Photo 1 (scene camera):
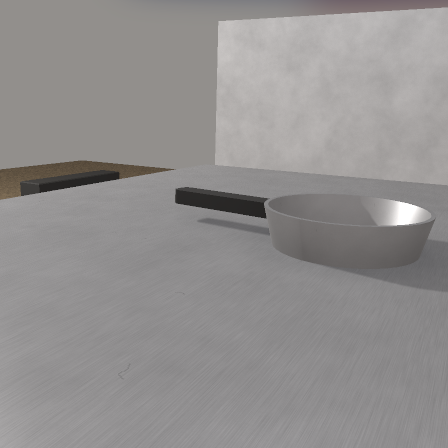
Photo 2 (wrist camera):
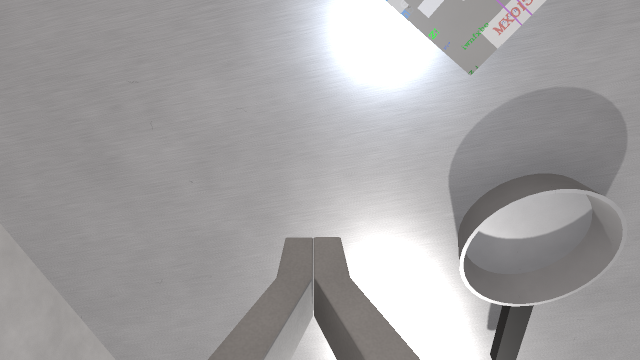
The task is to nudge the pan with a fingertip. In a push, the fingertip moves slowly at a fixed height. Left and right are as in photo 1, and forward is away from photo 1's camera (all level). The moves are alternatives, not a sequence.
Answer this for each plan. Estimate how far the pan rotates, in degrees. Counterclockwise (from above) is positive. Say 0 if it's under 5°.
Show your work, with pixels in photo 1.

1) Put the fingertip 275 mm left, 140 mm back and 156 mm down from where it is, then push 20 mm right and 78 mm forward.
Center of mass: [333, 231]
Path: [309, 249] to [318, 223]
Looking along the push, its line passes 13 mm left of the center of mass.
Pushing on the left turns it clockwise.
Answer: -10

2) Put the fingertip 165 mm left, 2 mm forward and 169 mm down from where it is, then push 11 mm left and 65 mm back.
Center of mass: [333, 231]
Path: [397, 224] to [410, 242]
Looking along the push, its line passes 63 mm left of the center of mass.
Pushing on the left turns it clockwise.
Answer: -34

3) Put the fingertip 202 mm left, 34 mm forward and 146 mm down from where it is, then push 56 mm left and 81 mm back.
Center of mass: [333, 231]
Path: [353, 194] to [312, 208]
Looking along the push, its line passes 19 mm right of the center of mass.
Pushing on the right turns it counterclockwise.
Answer: 15
